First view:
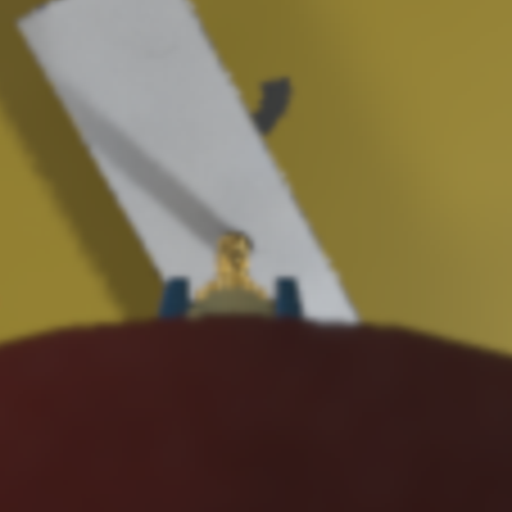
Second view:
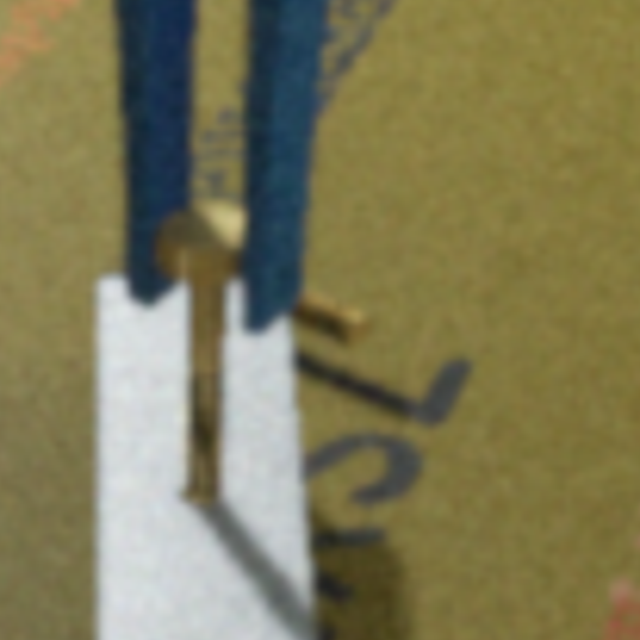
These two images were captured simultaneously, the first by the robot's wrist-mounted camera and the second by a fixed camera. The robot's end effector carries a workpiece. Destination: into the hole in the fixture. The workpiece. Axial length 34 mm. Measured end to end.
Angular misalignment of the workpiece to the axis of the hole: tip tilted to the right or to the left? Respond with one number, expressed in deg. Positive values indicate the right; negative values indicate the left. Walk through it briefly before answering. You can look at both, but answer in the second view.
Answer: Tip at (202, 494)
30 mm back along its center line: (209, 263)
If it were straight, that would be at (209, 263)
The difference has a component of 0.0 px to the right
At about 8.82 px/mm, that's 0.0 / 8.82 = 0.0 mm
Its back end leans asin(0.0 / 30) = 0° that way
Answer: 0
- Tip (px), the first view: (232, 248)
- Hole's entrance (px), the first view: (235, 246)
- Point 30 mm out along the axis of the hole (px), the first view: (236, 315)
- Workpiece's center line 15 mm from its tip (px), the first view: (232, 280)
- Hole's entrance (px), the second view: (197, 495)
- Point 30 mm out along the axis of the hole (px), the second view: (203, 264)
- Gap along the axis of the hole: 0.2 mm
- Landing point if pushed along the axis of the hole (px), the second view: (202, 495)
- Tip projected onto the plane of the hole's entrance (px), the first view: (232, 248)
